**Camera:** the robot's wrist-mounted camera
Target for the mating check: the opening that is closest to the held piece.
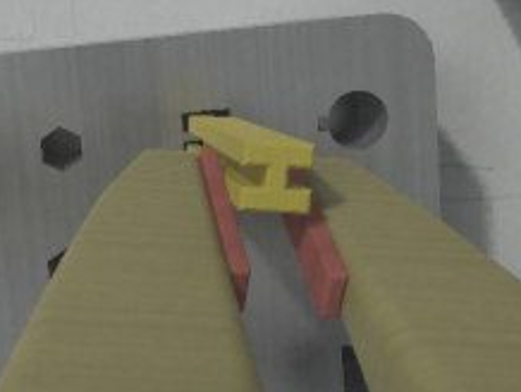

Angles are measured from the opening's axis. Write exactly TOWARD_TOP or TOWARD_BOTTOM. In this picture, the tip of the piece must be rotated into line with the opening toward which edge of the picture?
TOWARD_TOP
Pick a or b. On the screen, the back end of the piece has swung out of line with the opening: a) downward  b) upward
b
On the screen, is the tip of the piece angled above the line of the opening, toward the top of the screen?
No
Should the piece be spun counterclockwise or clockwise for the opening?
Counterclockwise
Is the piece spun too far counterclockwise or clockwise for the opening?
Clockwise
